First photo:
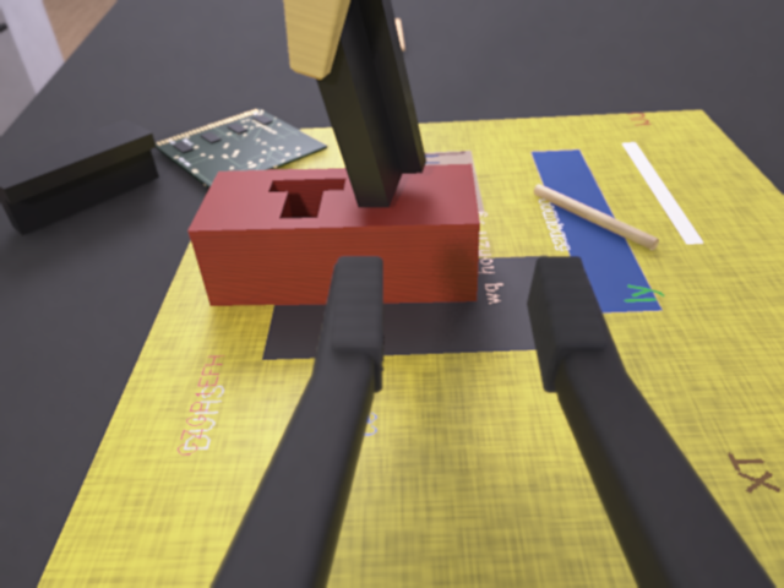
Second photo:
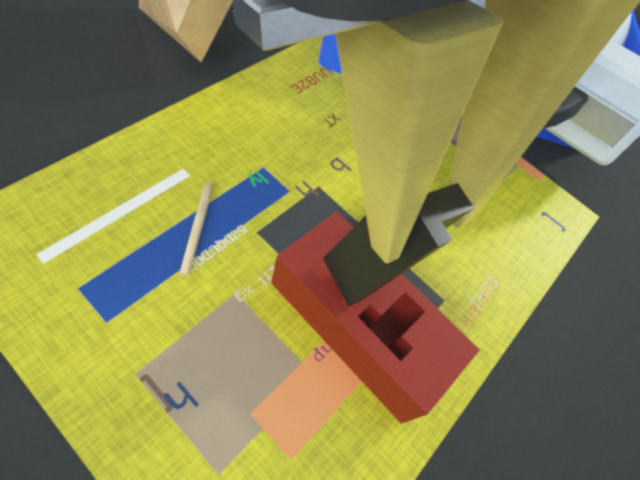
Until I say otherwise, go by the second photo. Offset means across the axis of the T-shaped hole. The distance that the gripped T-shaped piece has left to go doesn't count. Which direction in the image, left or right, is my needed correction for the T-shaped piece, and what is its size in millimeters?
Right, 17.7 mm

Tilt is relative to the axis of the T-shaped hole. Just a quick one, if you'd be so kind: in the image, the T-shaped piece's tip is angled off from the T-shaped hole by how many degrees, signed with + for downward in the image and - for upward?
-2°

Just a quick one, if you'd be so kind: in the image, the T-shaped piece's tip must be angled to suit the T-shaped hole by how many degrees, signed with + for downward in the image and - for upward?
+2°

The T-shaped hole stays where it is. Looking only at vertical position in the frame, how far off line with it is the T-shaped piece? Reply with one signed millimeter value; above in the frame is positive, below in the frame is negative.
+17.7 mm

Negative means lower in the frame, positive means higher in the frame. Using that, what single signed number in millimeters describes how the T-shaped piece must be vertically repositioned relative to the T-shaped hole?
-17.7 mm

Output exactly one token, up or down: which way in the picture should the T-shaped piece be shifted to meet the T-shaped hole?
down

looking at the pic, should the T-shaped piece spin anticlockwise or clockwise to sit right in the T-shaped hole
anticlockwise

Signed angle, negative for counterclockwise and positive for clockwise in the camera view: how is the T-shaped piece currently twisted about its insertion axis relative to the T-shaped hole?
14°

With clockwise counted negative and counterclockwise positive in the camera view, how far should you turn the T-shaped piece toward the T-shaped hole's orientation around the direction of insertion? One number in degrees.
+14°

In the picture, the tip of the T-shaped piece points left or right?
left
